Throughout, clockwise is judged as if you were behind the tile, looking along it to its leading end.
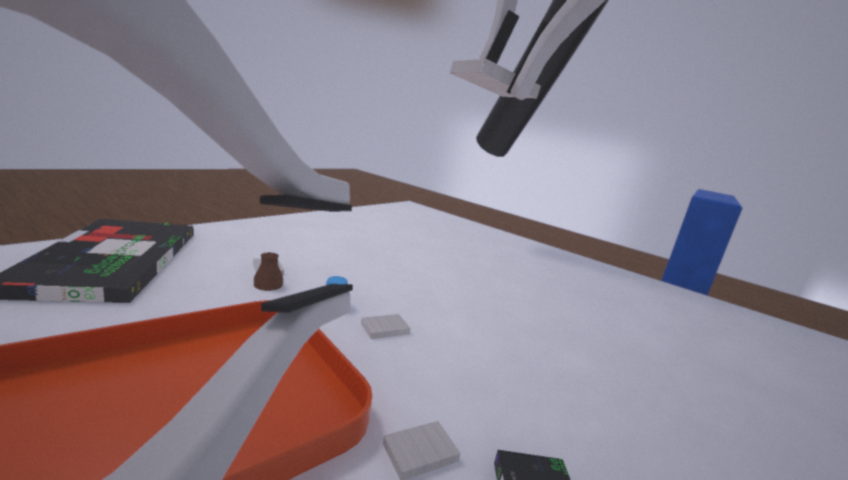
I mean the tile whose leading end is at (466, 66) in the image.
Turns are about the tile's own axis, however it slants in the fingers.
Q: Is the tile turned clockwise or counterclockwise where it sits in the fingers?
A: clockwise
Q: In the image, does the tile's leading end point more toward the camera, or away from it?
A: toward
